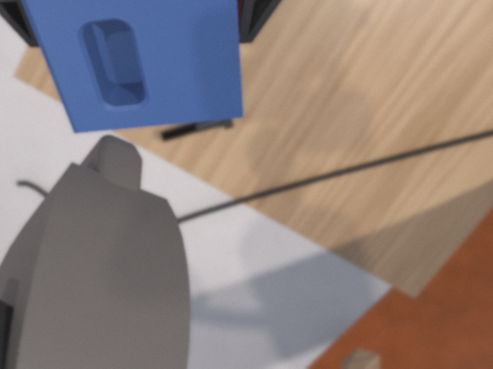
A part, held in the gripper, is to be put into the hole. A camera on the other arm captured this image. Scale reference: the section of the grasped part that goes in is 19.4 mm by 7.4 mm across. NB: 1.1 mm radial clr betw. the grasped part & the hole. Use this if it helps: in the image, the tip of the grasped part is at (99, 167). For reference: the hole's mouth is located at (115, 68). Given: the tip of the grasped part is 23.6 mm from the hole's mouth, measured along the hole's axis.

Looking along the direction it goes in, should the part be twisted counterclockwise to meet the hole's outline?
Yes.

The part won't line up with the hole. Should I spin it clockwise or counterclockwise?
Spin it 41° counterclockwise.

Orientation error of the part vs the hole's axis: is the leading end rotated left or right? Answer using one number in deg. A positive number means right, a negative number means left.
0

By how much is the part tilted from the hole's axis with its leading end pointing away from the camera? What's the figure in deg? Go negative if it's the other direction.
-1

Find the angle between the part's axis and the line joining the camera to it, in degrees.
52

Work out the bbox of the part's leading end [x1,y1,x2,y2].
[66, 134, 136, 195]

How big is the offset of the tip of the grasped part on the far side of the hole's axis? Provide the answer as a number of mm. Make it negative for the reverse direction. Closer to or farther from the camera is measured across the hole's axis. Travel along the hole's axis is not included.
3

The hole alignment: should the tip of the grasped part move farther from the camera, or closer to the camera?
closer

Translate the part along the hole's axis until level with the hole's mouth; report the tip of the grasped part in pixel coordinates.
(114, 79)

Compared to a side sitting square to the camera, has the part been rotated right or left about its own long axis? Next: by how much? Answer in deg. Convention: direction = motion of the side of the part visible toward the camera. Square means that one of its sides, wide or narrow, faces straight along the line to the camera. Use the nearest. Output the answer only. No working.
20 deg right
